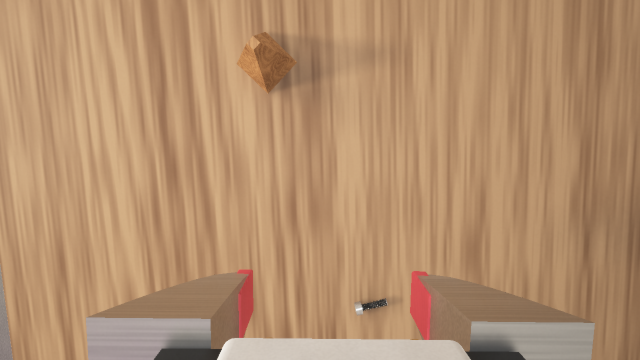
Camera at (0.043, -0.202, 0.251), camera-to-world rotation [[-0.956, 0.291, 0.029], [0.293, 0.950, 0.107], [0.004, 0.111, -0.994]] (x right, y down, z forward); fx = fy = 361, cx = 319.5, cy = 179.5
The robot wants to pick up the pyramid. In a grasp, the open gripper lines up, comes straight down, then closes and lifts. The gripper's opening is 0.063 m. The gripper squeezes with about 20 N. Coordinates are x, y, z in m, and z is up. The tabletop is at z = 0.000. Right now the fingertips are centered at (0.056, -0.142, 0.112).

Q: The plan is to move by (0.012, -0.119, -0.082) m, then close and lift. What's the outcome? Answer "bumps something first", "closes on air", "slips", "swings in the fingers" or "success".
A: success

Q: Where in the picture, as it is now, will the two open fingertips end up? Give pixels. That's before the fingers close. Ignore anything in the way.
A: (195, 54) and (302, 55)

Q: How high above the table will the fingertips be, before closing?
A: 0.031 m
